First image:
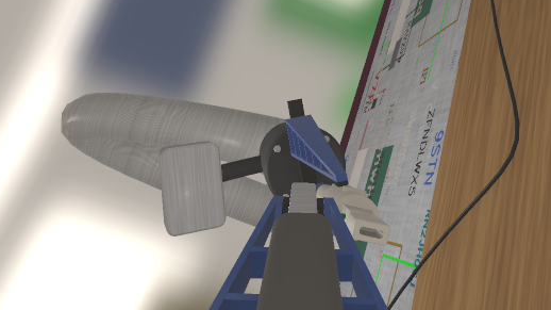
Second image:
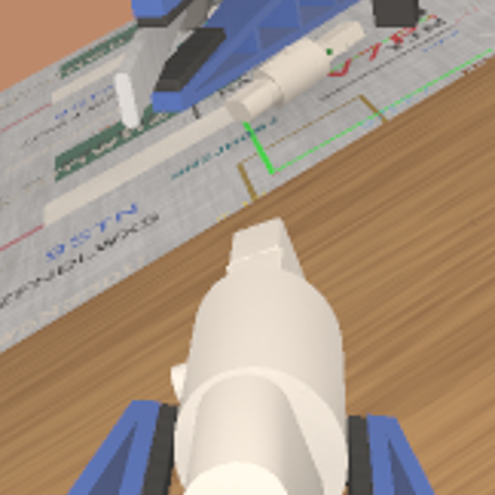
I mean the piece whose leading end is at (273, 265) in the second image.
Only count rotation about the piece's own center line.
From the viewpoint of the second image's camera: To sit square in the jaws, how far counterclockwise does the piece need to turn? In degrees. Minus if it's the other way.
-24.1

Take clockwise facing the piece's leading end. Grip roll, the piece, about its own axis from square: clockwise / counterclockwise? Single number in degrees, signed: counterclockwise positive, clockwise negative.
-24.1
